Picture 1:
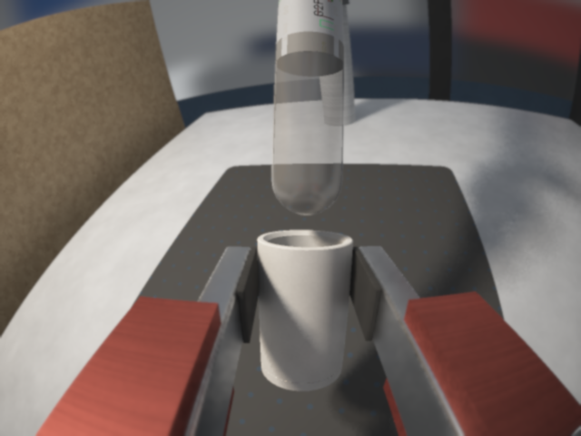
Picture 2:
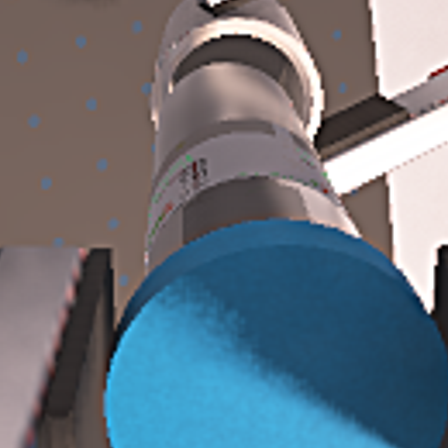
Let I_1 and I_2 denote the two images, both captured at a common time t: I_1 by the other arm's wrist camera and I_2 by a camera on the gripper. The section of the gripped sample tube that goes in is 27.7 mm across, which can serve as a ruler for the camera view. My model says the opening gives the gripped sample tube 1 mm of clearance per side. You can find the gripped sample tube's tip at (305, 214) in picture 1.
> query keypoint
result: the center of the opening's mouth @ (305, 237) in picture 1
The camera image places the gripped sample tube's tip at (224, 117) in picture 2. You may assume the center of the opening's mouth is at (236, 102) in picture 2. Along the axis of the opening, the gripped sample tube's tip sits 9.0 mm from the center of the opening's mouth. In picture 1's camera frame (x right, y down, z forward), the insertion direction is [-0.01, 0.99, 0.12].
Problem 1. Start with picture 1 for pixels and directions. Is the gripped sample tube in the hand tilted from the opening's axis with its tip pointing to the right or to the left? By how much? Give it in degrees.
1° left
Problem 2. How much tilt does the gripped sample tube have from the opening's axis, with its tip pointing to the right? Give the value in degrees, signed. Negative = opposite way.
-1
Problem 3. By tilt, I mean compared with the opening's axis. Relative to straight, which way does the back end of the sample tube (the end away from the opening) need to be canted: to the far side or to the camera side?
Far side
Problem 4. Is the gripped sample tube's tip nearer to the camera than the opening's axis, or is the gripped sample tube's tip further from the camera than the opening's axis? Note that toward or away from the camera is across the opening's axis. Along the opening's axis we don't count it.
Further
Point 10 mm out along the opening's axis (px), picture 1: (305, 212)
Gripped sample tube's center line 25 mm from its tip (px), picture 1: (307, 151)
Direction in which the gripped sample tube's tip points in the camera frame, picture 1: [-0.03, 0.99, 0.16]
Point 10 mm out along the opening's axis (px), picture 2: (237, 114)
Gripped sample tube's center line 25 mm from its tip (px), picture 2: (230, 148)
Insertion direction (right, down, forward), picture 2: [-0.03, -0.27, 0.96]
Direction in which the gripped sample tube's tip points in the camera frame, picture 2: [-0.06, -0.24, 0.97]
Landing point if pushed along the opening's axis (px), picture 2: (223, 107)
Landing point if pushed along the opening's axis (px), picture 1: (305, 236)
